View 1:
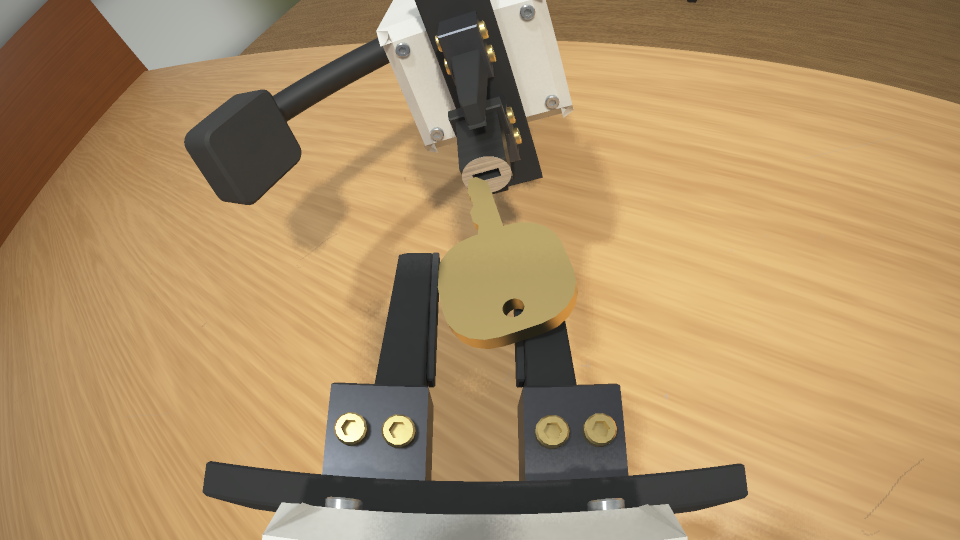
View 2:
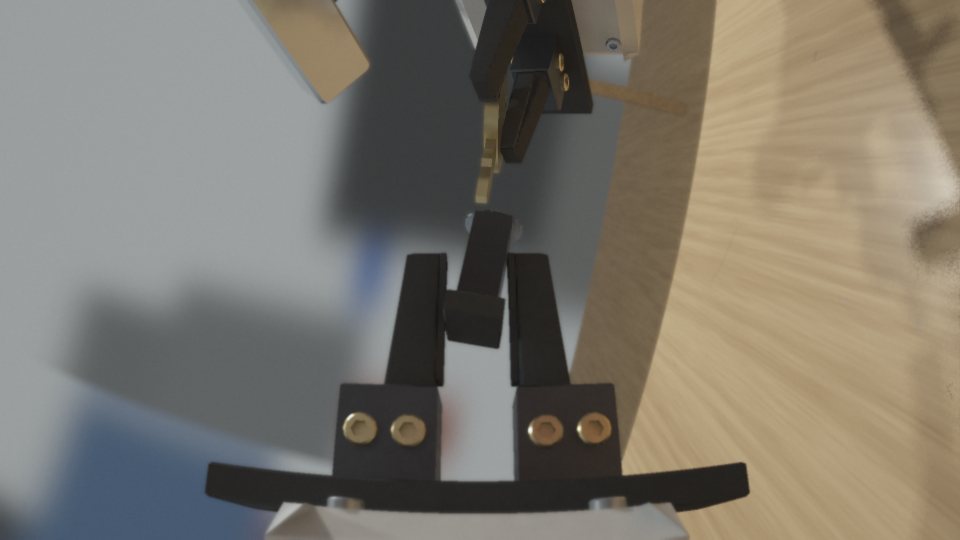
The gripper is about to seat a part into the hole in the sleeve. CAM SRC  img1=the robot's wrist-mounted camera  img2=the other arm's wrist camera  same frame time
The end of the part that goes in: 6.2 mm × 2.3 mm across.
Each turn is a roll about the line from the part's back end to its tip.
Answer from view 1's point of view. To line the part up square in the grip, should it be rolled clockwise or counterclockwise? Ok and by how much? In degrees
14.8° clockwise
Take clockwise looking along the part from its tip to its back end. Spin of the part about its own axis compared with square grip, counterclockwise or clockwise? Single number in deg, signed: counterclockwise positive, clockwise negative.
-14.8
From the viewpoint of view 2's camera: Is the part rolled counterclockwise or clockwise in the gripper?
Clockwise
